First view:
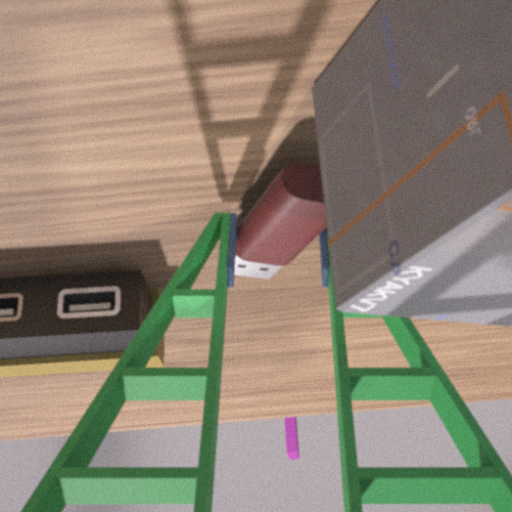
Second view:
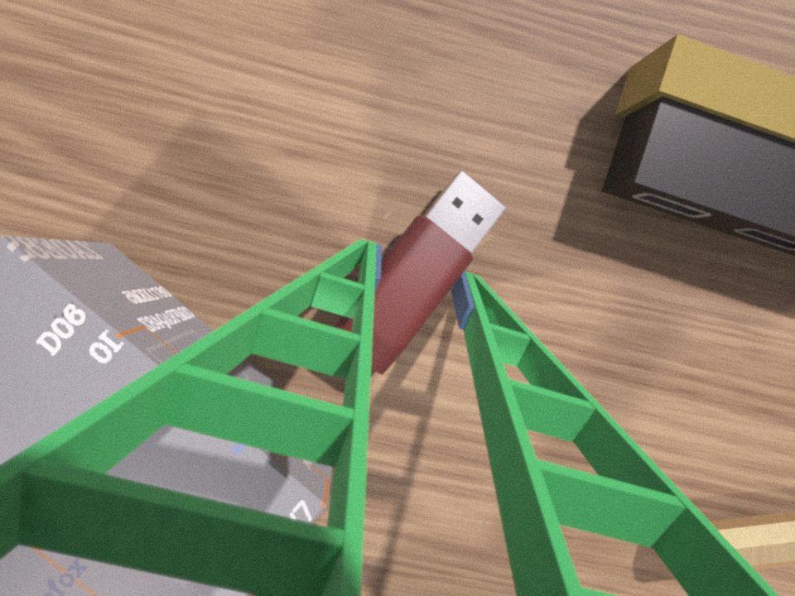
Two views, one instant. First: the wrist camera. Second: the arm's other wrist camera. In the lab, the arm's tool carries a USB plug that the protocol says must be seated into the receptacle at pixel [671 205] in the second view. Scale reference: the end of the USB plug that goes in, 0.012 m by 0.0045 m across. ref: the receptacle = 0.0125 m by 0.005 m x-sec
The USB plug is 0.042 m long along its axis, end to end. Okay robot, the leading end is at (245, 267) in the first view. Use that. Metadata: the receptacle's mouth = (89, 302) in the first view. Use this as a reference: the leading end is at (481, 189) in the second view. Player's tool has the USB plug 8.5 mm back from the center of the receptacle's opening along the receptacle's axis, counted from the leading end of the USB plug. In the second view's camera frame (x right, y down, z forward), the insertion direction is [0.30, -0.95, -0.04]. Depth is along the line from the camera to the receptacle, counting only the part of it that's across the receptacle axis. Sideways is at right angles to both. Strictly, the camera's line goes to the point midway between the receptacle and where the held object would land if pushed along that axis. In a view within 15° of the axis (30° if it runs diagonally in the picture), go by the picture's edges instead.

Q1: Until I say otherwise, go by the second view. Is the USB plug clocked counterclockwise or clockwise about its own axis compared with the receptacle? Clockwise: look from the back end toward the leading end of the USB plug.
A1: Clockwise
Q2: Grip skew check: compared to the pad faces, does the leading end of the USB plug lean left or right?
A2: Right
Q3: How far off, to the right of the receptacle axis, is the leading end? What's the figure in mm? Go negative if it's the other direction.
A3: -36.9
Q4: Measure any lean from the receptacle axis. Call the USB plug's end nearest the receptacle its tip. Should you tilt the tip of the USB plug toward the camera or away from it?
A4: toward
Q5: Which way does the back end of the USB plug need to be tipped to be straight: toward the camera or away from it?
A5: The back end needs to be tipped away from the camera.
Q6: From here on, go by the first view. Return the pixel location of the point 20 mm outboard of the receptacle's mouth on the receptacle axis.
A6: (66, 270)
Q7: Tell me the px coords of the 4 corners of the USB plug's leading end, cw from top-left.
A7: (220, 254), (269, 261), (269, 279), (220, 273)
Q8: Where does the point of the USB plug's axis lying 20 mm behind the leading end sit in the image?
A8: (275, 233)
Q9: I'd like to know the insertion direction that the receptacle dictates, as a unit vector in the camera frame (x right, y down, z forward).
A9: [0.00, 0.44, 0.90]
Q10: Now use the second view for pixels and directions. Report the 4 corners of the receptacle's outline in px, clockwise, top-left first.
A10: (637, 197), (649, 194), (706, 213), (691, 215)
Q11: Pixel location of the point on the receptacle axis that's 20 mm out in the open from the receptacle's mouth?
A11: (640, 298)
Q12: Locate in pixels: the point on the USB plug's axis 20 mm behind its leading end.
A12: (422, 267)
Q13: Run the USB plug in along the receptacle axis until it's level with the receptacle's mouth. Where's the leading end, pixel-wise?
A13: (494, 149)
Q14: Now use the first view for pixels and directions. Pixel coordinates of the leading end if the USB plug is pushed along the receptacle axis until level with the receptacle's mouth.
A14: (246, 280)
